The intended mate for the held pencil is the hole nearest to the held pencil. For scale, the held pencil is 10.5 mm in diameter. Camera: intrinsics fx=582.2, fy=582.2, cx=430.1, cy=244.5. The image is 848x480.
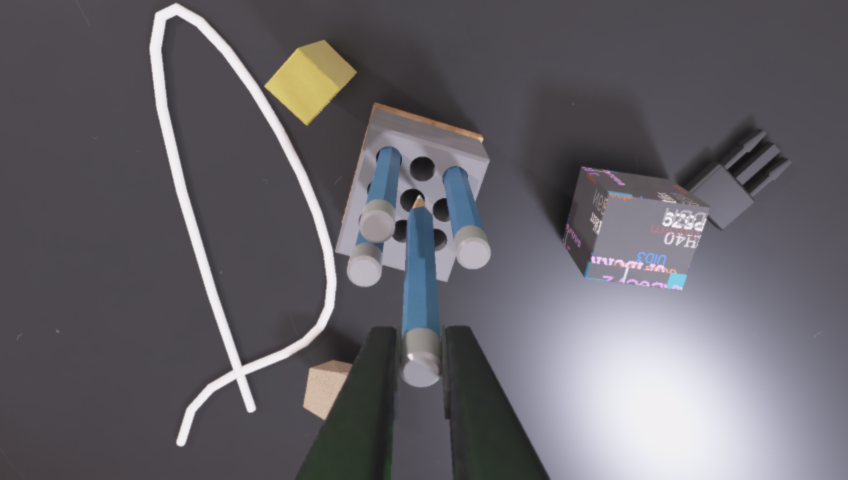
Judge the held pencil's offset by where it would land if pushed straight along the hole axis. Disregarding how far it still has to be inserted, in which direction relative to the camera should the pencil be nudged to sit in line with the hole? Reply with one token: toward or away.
away

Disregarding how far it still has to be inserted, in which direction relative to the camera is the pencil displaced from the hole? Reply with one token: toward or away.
toward

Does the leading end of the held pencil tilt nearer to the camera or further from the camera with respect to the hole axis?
Nearer

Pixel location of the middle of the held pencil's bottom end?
(419, 196)

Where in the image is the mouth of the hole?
(412, 200)

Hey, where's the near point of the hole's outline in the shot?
(412, 188)

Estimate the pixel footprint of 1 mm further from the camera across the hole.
2.2

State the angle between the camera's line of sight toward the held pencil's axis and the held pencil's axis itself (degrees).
20°

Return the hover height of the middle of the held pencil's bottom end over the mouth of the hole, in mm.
3 mm

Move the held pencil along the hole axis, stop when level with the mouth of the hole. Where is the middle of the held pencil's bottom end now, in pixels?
(419, 194)

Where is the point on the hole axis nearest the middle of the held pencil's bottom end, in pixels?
(412, 203)
